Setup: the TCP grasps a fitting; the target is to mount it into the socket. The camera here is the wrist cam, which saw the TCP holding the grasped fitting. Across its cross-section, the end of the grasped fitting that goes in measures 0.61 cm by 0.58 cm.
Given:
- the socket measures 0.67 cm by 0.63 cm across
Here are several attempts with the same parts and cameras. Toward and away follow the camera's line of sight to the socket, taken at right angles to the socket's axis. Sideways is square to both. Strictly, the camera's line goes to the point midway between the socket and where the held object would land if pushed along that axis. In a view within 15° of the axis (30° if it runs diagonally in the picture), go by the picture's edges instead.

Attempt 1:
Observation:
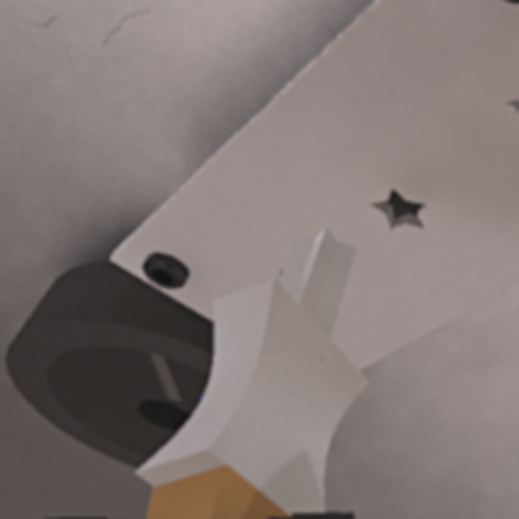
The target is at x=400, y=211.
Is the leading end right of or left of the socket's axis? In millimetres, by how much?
Left, 5.6 mm
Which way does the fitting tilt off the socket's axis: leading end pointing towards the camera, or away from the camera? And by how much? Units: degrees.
Away, 10°
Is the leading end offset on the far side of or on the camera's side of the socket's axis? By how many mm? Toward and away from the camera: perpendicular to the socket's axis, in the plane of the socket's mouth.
Camera's side, 2.2 mm
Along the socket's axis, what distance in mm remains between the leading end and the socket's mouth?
11.0 mm

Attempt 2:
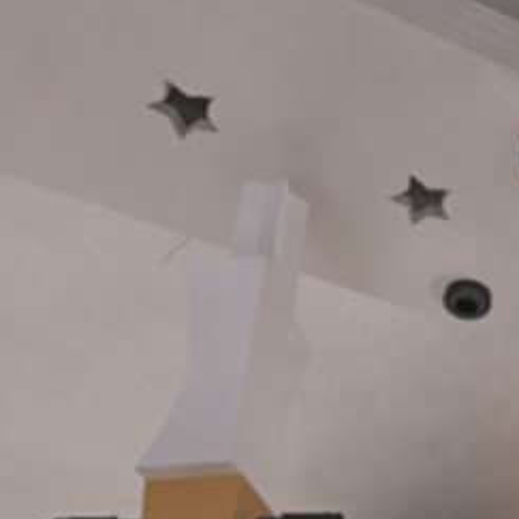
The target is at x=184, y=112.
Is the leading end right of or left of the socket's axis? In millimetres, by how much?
Right, 10.1 mm
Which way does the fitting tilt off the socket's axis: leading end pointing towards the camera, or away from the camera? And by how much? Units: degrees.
Towards, 2°
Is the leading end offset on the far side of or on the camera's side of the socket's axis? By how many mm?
Far side, 1.0 mm
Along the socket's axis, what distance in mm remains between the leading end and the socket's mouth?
3.9 mm
